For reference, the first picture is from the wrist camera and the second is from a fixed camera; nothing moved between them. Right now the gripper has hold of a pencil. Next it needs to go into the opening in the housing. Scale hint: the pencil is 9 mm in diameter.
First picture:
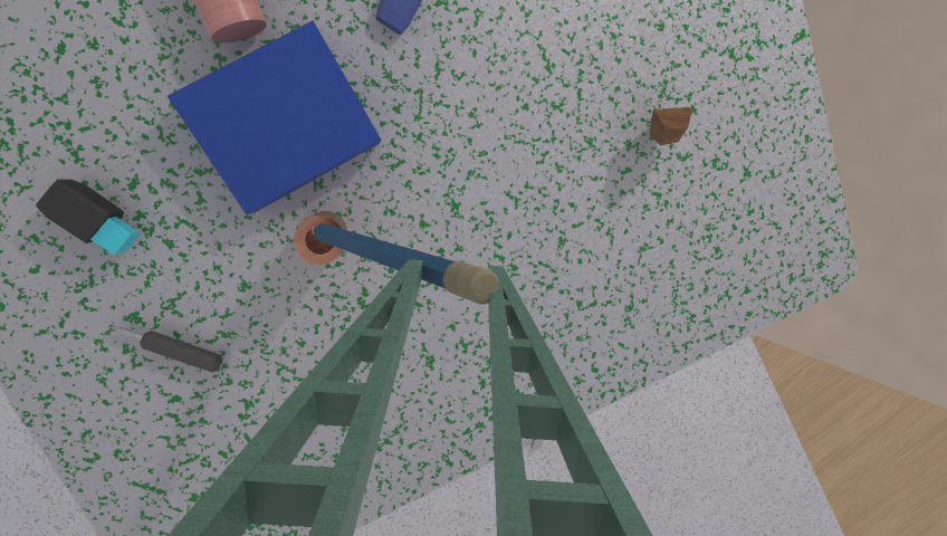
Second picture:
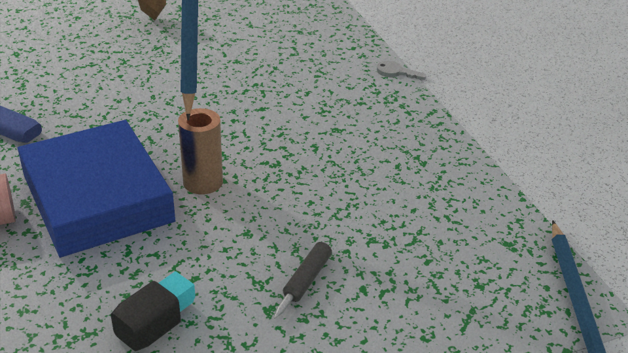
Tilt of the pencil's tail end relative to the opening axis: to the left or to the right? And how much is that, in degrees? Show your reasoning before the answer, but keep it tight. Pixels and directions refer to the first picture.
Leading end at (311, 229)
50 mm back along its center line: (348, 241)
If it were straight, that would be at (300, 239)
The difference has a component of 47.4 px to the right
At about 2.62 px/mm, that's 47.4 / 2.62 = 18.1 mm
Its tail end leans asin(18.1 / 50) = 21° that way, so its leading end points to the left
=> 21° right
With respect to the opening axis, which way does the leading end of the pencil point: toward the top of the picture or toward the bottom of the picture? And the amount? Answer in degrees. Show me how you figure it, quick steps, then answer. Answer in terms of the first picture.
Leading end at (311, 229)
50 mm back along its center line: (348, 241)
If it were straight, that would be at (300, 239)
The difference has a component of 3.3 px toward the bottom of the picture
At about 2.51 px/mm, that's 3.3 / 2.51 = 1.3 mm
Its tail end leans asin(1.3 / 50) = 1° that way, so its leading end points toward the top of the picture
=> 1° up
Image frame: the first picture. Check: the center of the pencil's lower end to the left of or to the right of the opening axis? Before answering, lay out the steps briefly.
Leading end at (311, 229), opening at (320, 240)
Gap along the axis ≈ 1.8 mm
Pushed straight in, it lands at (312, 228)
Its miss has a component of 7.3 px to the left
Scale that way ≈ 2.13 px/mm
Offset = 7.3 / 2.13 = 3.4 mm
=> left
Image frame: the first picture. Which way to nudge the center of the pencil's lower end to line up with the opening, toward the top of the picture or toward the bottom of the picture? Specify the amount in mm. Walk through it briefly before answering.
Leading end at (311, 229), opening at (320, 240)
Gap along the axis ≈ 1.8 mm
Pushed straight in, it lands at (312, 228)
Its miss has a component of 11.8 px toward the top of the picture
Scale that way ≈ 2.04 px/mm
Offset = 11.8 / 2.04 = 5.8 mm
=> 5.8 mm down
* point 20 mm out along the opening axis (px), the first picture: (316, 245)
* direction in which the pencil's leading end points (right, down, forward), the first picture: [-0.55, -0.16, 0.82]
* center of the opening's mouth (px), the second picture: (199, 119)
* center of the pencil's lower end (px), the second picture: (188, 120)
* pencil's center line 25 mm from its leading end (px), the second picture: (188, 76)
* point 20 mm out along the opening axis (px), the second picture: (197, 90)
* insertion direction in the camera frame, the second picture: [-0.03, 0.79, 0.62]
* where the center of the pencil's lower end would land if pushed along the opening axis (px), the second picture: (188, 122)
